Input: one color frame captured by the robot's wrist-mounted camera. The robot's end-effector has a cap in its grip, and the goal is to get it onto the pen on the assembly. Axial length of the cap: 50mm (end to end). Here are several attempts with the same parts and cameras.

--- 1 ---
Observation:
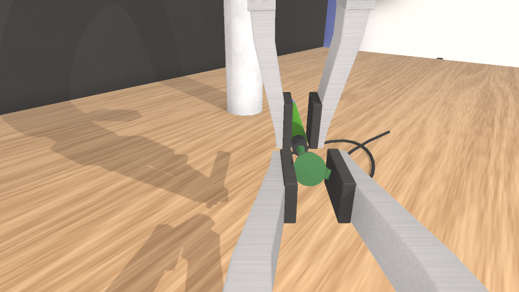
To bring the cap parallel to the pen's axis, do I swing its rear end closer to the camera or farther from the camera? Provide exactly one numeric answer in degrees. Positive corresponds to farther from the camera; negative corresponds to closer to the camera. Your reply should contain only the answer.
27

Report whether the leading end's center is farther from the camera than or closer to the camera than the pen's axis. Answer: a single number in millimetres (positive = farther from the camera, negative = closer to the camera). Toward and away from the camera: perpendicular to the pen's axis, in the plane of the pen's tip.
-2

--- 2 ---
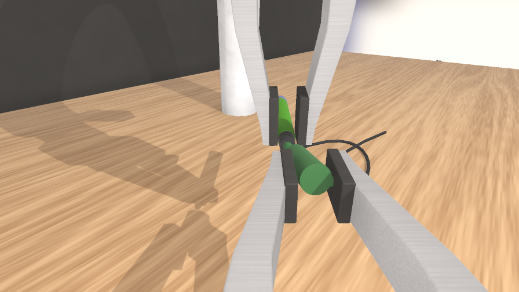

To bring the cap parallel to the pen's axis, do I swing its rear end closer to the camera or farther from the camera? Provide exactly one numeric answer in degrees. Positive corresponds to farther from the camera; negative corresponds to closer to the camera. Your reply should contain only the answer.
10

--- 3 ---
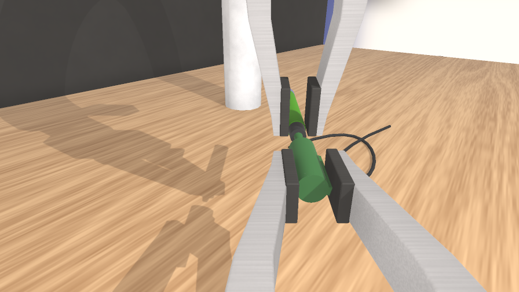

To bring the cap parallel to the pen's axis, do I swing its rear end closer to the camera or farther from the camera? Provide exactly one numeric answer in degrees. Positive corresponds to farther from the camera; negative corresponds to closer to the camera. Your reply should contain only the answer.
0

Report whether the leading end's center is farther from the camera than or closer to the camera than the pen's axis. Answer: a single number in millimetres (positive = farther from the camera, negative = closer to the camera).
0

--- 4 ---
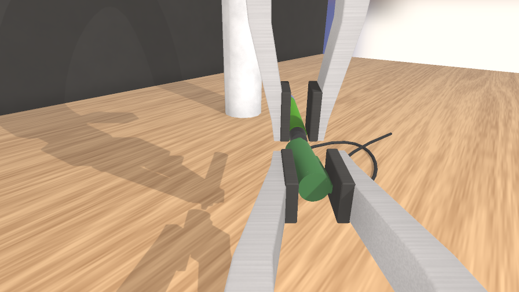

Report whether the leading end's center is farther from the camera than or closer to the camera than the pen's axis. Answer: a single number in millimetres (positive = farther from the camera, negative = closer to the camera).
-1

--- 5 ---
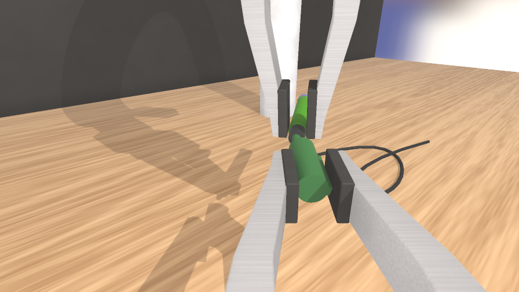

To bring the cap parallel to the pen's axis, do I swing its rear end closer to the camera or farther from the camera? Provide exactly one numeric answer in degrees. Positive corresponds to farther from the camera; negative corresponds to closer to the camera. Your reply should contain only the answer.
-1

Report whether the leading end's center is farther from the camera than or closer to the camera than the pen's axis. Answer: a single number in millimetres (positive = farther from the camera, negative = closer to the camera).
-2

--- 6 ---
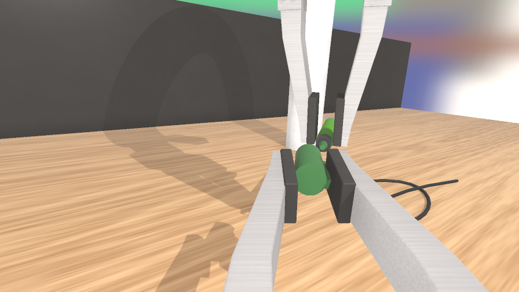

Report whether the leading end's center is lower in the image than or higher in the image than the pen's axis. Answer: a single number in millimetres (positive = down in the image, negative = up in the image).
0

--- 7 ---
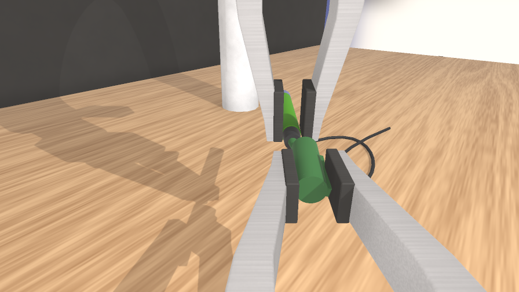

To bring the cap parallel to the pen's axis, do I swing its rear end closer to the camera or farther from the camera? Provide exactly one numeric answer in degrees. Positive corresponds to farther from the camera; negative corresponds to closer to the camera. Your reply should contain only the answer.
-1

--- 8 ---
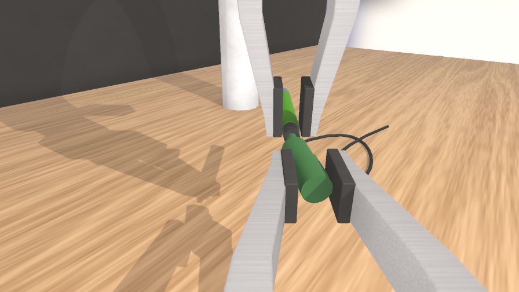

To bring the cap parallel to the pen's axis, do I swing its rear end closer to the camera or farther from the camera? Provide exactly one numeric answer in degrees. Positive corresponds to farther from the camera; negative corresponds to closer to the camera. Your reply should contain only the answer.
-4

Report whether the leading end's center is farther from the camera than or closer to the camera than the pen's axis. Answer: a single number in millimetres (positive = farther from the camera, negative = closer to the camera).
0
